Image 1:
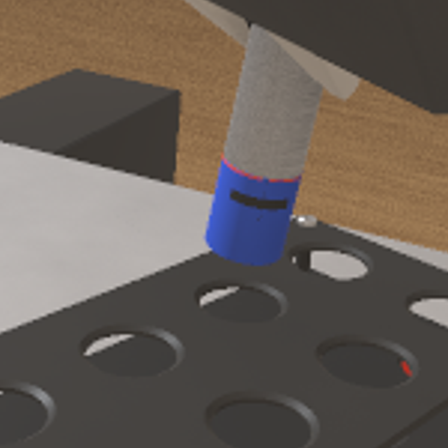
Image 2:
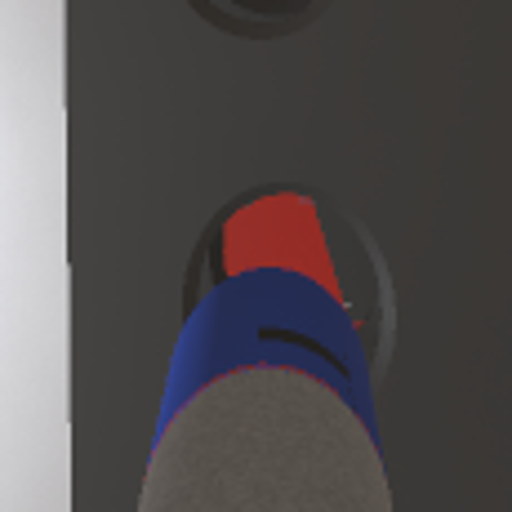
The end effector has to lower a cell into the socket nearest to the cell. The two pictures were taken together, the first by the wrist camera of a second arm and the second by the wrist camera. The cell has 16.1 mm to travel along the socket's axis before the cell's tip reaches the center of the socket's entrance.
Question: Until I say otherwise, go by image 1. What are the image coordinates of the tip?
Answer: [243, 246]
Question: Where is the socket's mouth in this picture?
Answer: [240, 300]
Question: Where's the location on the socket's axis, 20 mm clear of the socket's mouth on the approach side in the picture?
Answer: [247, 231]
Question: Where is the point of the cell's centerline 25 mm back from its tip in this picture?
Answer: [263, 161]
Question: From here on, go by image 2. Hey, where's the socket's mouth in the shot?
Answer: [287, 308]
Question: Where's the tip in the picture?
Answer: [268, 389]
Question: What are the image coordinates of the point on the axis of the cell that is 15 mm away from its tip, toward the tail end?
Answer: [266, 465]
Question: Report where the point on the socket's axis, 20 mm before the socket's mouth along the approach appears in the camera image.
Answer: [263, 396]
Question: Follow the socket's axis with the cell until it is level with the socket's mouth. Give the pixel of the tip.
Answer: [287, 319]
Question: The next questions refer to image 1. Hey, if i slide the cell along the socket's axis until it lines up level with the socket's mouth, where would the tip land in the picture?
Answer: [238, 301]
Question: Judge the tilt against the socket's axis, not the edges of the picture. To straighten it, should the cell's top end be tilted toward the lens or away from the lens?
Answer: Away from the lens, 3 degrees.
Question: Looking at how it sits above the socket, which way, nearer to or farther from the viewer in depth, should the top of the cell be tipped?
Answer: Away from the viewer
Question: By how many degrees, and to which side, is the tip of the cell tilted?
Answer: 7° to the left
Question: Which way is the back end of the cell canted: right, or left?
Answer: It's canted right.
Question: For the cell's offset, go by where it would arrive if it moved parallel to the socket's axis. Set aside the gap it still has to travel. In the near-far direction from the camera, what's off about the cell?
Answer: It's too near the camera.
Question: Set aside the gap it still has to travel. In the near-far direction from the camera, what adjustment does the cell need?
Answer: Move it farther from the camera.
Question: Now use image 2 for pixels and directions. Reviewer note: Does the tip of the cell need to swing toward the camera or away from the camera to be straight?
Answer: The tip needs to swing 5° toward the camera.
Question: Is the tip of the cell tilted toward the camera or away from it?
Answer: away
